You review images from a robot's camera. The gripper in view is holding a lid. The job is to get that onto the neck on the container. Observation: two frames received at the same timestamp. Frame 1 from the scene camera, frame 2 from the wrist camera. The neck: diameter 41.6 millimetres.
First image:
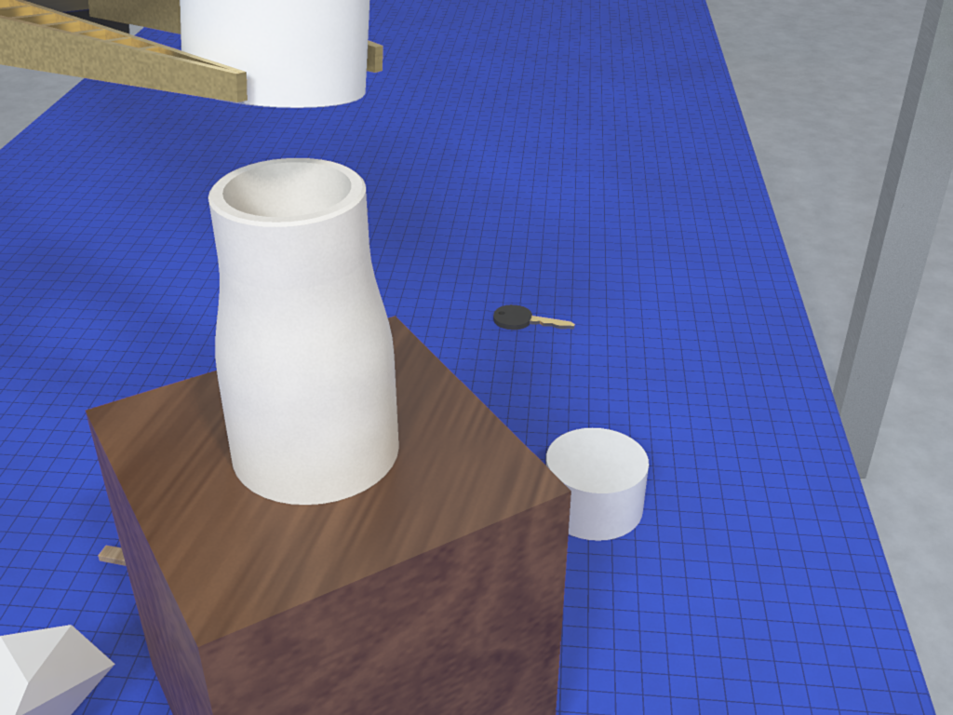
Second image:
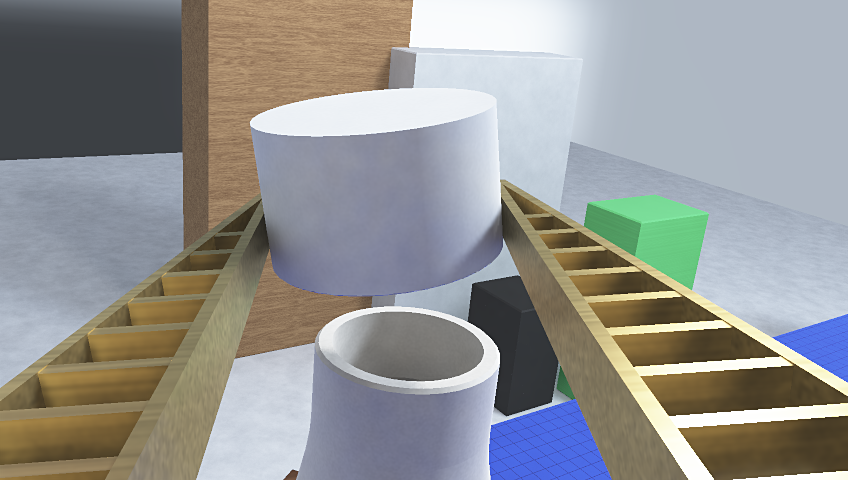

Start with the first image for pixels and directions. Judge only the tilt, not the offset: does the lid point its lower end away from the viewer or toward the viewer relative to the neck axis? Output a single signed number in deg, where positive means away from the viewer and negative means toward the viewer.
-7

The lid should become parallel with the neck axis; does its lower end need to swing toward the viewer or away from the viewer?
Away

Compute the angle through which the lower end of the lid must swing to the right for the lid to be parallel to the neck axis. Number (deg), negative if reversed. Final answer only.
7

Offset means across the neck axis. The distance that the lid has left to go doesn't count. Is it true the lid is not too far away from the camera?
No

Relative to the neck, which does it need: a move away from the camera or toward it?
toward

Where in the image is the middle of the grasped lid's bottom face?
(275, 86)

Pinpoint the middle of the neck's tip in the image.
(287, 188)

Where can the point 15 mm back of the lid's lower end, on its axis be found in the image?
(276, 27)

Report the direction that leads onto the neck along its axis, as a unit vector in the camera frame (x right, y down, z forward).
[0.00, 0.83, 0.56]

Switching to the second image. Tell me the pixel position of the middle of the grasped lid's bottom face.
(388, 249)

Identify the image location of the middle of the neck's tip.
(408, 343)

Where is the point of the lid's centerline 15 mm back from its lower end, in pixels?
(380, 178)

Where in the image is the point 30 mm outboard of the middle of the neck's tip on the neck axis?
(420, 215)

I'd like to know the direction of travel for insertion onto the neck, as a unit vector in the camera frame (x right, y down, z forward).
[-0.09, 0.94, 0.32]

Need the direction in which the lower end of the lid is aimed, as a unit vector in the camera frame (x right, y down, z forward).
[0.08, 0.94, 0.34]

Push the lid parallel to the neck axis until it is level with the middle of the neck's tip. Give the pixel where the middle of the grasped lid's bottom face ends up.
(379, 357)

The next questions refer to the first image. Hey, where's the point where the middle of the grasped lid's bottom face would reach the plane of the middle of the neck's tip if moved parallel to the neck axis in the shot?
(284, 173)

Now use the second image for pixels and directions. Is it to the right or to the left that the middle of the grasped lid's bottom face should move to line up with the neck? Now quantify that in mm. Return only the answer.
6.0 mm right

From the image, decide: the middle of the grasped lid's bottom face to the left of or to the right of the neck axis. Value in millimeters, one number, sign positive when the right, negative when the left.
-6.0
